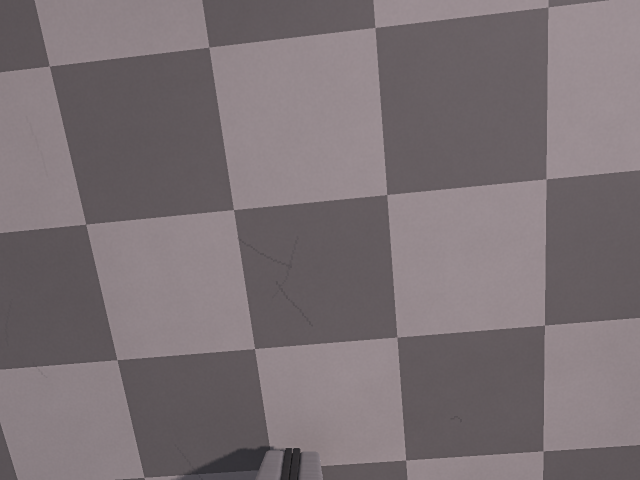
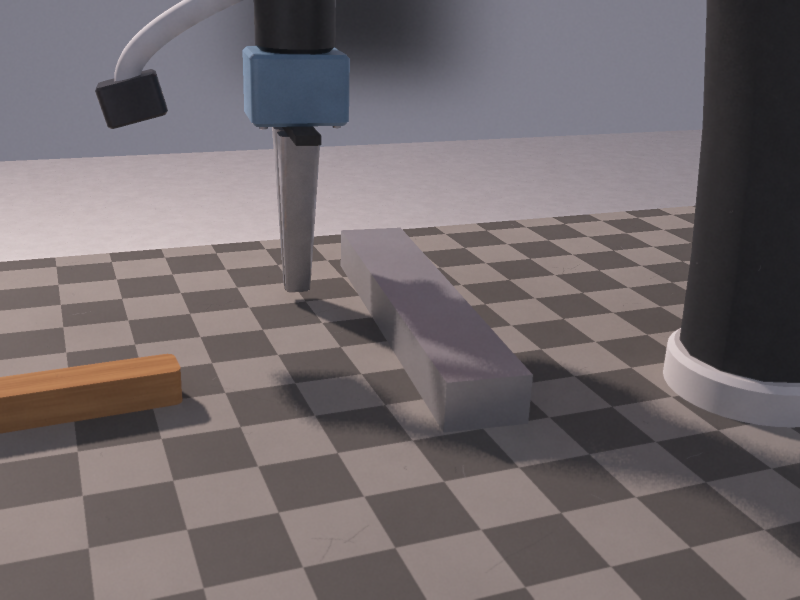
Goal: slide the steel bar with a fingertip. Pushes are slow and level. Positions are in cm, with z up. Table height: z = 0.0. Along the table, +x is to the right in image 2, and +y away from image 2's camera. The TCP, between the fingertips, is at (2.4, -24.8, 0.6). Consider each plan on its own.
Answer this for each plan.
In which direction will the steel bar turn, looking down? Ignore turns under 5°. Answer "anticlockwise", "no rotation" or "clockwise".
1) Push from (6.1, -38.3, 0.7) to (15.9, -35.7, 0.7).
anticlockwise
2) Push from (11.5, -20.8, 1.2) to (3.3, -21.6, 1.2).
anticlockwise
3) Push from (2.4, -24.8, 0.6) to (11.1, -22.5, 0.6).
clockwise
